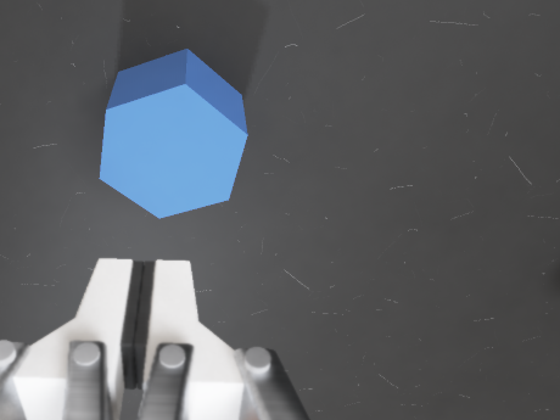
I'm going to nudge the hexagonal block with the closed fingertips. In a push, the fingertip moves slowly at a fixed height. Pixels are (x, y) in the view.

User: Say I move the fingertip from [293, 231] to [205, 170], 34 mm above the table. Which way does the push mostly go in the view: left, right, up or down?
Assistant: left

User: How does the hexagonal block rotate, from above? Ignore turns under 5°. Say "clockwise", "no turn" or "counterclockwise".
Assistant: no turn
